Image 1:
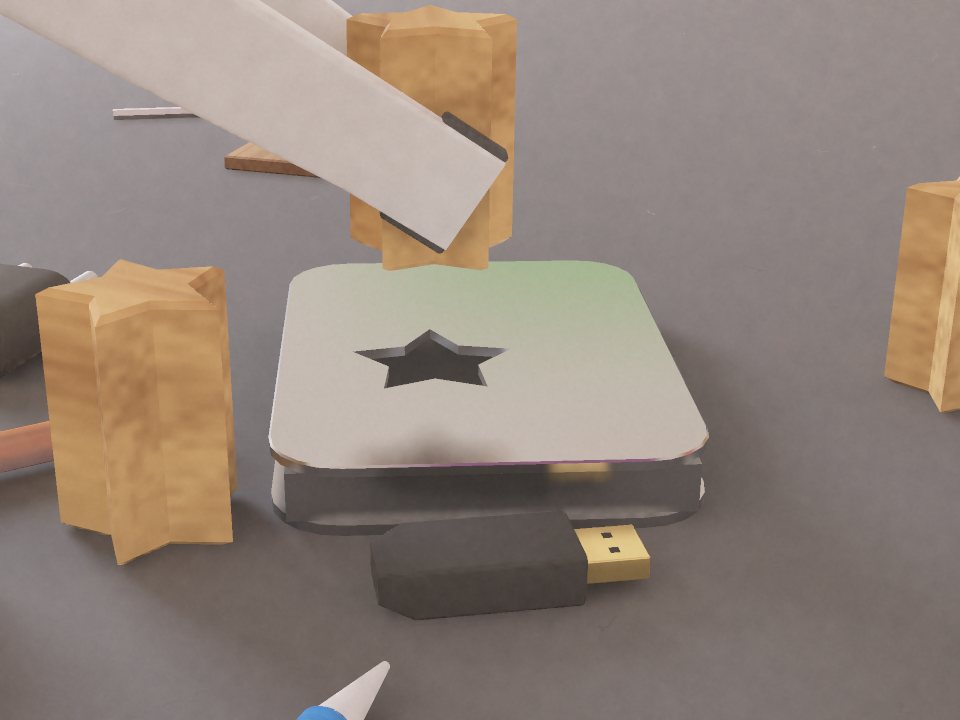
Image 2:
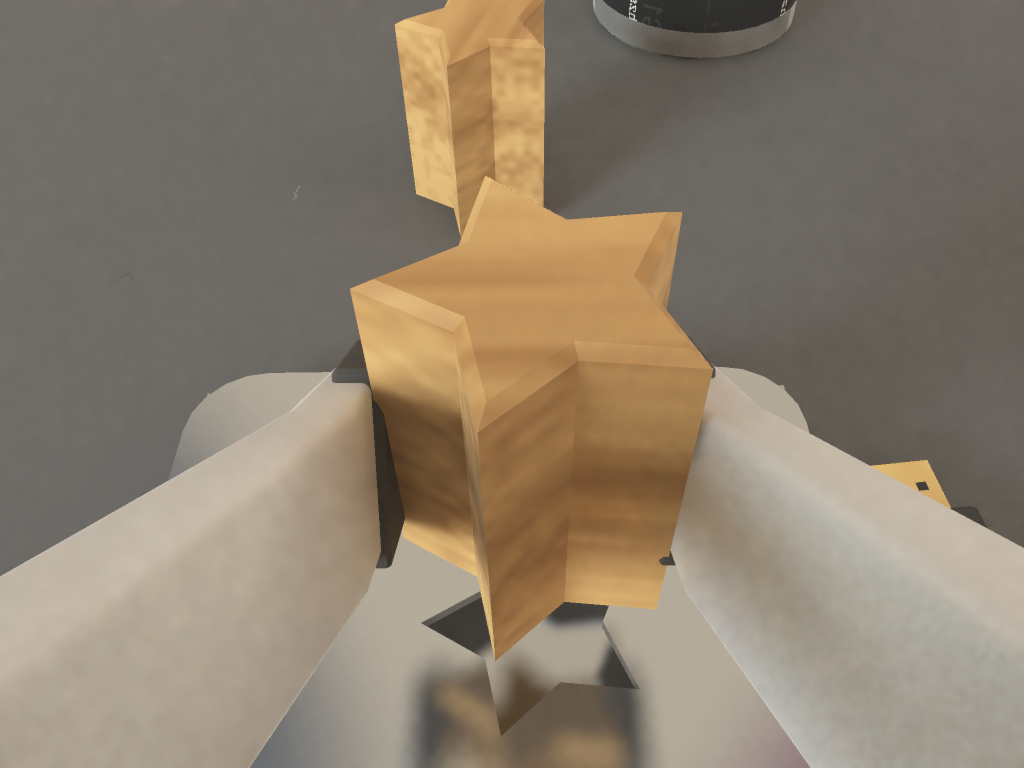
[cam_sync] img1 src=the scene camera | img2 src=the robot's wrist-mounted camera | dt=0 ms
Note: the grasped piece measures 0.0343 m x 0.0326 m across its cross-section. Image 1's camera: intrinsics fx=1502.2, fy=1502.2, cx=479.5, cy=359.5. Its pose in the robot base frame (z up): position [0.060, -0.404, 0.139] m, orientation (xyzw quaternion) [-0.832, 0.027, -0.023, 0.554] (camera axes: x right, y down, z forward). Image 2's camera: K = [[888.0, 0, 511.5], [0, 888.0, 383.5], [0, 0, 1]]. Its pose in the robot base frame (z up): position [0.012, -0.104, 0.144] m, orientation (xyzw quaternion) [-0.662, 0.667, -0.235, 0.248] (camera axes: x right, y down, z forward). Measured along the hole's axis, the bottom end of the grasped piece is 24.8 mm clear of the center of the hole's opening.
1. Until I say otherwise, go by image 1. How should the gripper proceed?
It's lined up and straight, so push it straight in.
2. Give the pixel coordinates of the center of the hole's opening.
[433, 360]
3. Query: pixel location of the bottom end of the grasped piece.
[432, 250]
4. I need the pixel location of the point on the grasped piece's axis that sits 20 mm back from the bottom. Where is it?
[432, 157]
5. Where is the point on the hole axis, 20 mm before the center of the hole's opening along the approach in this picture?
[432, 272]
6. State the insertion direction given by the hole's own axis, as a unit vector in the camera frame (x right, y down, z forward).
[-0.01, 0.92, 0.38]
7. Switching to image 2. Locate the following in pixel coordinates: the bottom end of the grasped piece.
[538, 541]
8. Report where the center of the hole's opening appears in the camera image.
[538, 621]
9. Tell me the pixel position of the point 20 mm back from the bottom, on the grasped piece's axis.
[539, 454]
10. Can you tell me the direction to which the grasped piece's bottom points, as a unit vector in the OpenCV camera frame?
[0.02, 0.65, 0.76]
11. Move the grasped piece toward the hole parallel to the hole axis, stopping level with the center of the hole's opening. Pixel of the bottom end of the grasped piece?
[537, 621]
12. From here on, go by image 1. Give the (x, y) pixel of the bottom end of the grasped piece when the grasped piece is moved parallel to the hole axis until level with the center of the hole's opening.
[433, 360]
